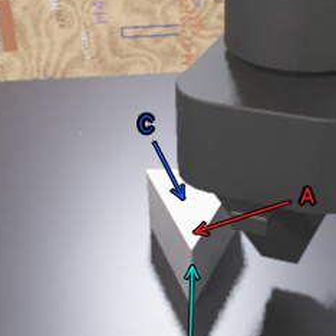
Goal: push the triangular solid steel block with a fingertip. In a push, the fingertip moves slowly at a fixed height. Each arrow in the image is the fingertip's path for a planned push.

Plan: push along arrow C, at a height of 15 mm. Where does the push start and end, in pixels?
From (154, 142) to (182, 198)

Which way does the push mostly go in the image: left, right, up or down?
down

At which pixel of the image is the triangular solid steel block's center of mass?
(193, 222)

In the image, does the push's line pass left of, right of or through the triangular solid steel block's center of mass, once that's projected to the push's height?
Through it

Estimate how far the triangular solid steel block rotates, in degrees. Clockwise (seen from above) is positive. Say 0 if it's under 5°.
0
